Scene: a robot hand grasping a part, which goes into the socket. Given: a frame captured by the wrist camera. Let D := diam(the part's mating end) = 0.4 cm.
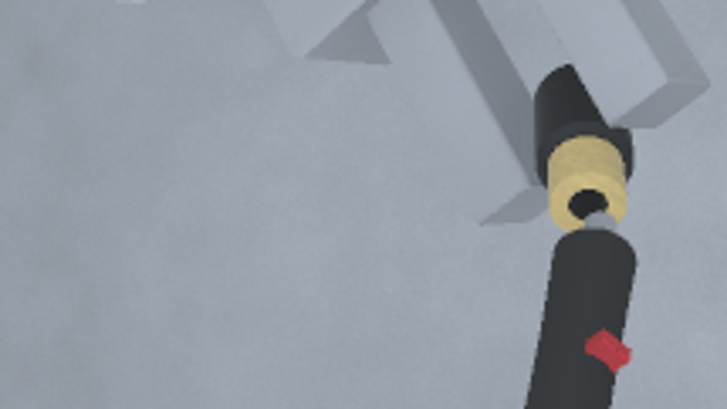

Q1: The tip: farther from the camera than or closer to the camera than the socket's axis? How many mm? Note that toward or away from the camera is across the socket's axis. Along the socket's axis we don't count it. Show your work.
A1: Tip at [601, 224], socket at [588, 204]
Gap along the axis ≈ 1.5 mm
Pushed straight in, it lands at [600, 216]
Its miss has a component of 12.3 px farther from the camera
Scale that way ≈ 6.67 px/mm
Offset = 12.3 / 6.67 = 1.8 mm
Answer: Farther, 1.8 mm

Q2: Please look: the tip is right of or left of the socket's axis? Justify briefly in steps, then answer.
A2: Tip at [601, 224], socket at [588, 204]
Gap along the axis ≈ 1.5 mm
Pushed straight in, it lands at [600, 216]
Its miss has a component of 11.3 px right
Scale that way ≈ 8.36 px/mm
Offset = 11.3 / 8.36 = 1.4 mm
Answer: Right

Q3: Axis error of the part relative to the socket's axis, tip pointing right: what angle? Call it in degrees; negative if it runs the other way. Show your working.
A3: Tip at [601, 224]
20 mm back along its center line: [580, 340]
If it were straight, that would be at [610, 336]
The difference has a component of 30.4 px left
At about 9.3 px/mm, that's 30.4 / 9.3 = 3.3 mm
Its rear end leans asin(3.3 / 20) = 9° that way, so its tip points right
Answer: 9

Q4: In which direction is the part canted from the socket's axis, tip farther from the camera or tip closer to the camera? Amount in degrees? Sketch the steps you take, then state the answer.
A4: If it were straight, the part would be seen about 38° from end-on
It's seen about 40° from end-on
Its rear end leans 40 - 38 = 2° farther from the camera, so its tip points closer to the camera
Answer: Closer, 2°
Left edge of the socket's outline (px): [570, 206]
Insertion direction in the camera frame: [0.03, -0.53, 0.85]
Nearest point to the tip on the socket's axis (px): [588, 212]
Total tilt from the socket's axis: 9°
